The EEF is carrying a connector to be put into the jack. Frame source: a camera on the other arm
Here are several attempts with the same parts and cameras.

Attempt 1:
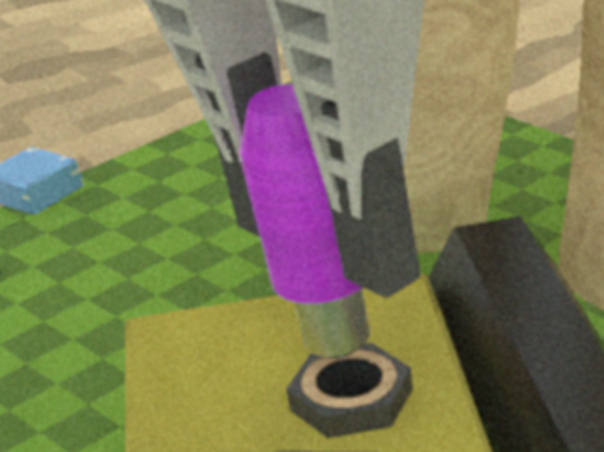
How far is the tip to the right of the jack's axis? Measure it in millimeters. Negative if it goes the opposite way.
-1

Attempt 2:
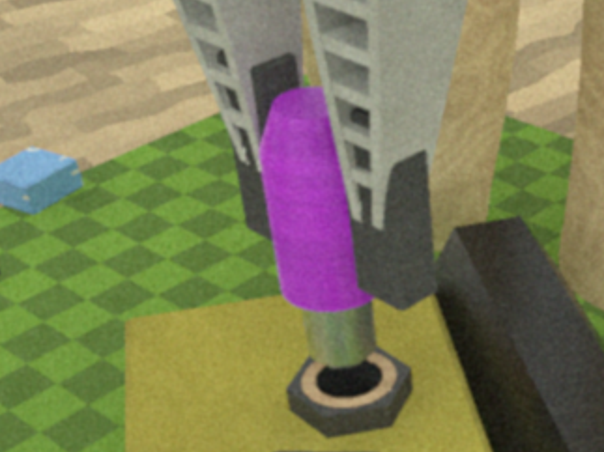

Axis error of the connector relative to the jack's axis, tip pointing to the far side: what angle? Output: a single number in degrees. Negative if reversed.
0

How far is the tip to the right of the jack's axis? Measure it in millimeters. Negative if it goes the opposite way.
0

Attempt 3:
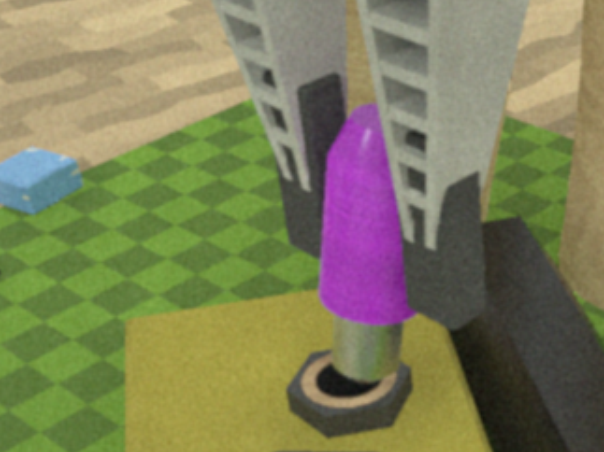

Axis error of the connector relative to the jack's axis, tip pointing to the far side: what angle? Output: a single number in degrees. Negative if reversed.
-1

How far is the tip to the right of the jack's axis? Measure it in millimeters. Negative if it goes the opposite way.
3

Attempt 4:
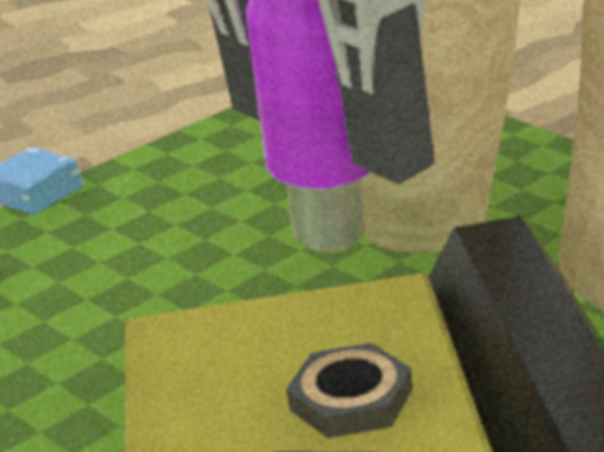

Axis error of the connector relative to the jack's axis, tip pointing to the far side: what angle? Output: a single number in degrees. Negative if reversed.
3

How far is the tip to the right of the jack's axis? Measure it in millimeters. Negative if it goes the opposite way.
0

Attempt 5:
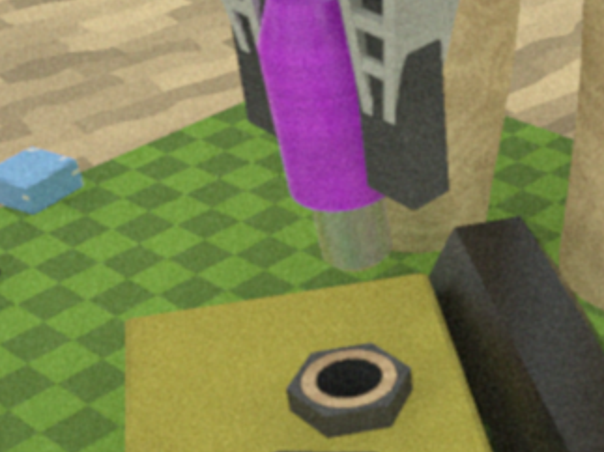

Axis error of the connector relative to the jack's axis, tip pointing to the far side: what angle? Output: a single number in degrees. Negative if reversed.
3

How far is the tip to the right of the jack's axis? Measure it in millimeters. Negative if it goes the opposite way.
4

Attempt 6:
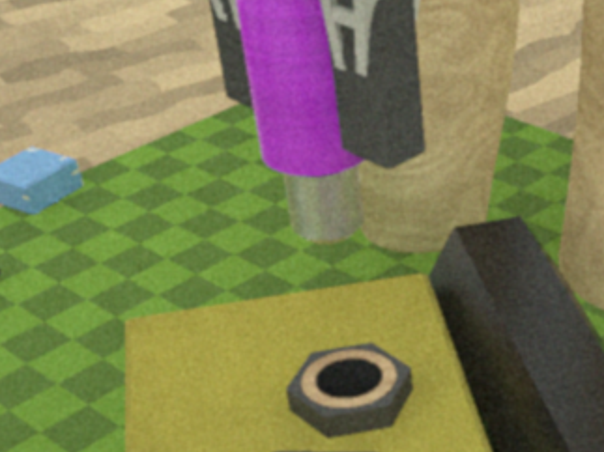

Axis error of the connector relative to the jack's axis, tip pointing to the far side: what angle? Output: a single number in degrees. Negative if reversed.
0

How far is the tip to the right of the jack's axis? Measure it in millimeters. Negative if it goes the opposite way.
0

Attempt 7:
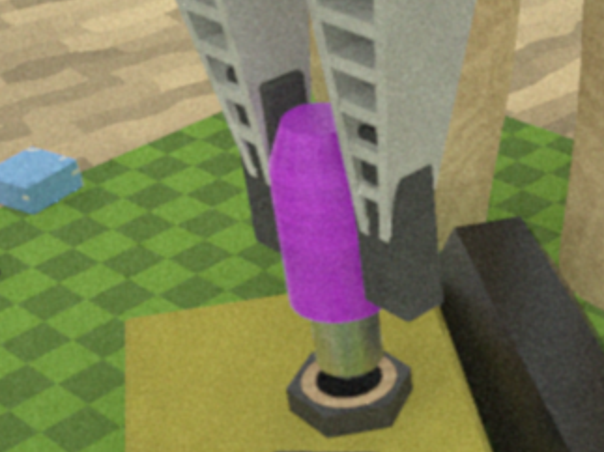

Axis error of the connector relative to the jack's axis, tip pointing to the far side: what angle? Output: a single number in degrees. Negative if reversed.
0

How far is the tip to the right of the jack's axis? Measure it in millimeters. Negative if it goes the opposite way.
1

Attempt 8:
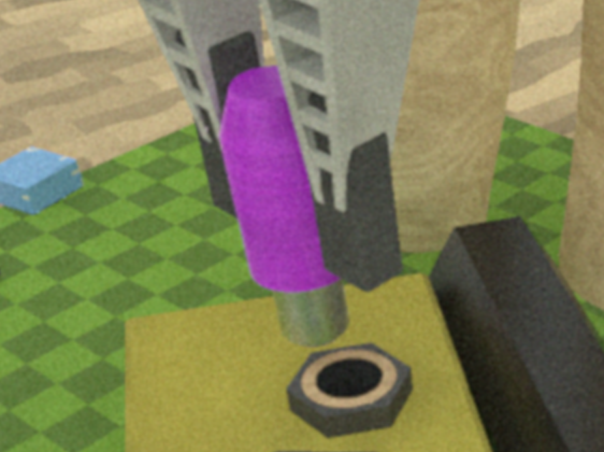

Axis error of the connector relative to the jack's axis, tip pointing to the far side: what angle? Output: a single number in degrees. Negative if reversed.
2

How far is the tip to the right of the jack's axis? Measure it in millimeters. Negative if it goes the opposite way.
-4
